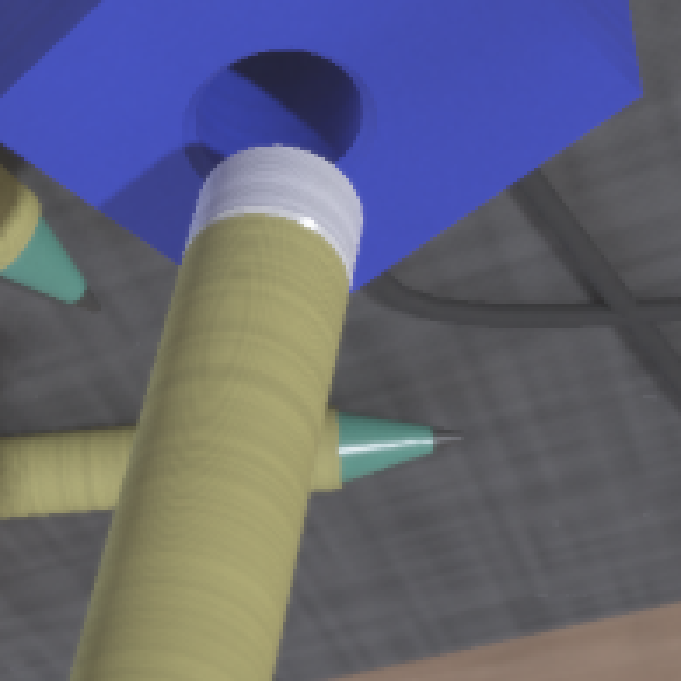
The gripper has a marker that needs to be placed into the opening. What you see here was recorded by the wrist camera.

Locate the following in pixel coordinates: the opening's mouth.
(278, 129)
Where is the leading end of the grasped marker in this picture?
(280, 210)
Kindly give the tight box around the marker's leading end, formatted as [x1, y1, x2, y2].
[209, 147, 353, 268]
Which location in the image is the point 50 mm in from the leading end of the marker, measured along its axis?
(189, 601)
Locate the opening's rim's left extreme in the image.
(194, 136)
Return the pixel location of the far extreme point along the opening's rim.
(280, 193)
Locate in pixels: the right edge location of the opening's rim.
(363, 122)
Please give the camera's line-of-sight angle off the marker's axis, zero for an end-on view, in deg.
40°
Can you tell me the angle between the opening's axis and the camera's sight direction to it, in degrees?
43°
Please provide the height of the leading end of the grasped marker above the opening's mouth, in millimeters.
9.8 mm
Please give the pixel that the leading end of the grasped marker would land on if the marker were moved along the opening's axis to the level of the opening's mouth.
(278, 137)
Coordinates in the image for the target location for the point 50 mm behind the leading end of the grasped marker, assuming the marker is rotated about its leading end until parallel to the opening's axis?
(294, 638)
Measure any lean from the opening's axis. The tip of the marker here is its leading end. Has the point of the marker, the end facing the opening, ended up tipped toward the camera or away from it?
Away from it
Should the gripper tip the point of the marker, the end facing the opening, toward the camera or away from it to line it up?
Toward the camera
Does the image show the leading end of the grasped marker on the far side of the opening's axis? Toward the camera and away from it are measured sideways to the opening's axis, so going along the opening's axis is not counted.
yes
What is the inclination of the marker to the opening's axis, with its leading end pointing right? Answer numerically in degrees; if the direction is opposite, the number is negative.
+10
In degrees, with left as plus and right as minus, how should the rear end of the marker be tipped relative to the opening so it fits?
-10°
